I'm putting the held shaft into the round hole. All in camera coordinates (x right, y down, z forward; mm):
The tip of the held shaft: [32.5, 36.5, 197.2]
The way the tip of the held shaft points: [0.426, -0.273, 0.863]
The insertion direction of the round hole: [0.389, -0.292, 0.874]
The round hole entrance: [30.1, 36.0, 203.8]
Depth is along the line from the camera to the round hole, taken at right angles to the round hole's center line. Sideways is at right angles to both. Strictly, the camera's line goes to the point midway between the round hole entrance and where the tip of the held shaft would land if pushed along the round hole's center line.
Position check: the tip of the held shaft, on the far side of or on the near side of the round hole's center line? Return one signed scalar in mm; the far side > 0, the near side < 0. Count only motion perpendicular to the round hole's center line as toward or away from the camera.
-3
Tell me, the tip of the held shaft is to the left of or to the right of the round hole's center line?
Right
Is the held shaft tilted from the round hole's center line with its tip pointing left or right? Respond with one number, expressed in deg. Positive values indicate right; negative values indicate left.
2.5
